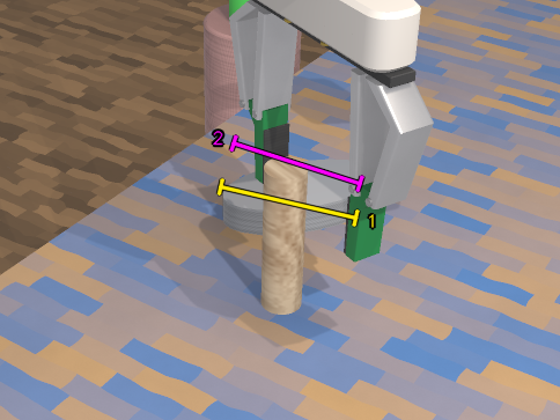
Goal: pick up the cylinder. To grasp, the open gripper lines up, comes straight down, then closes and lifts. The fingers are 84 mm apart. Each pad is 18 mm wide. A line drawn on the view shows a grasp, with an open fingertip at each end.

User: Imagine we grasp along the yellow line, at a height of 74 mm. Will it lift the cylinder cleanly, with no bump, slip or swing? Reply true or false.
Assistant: true
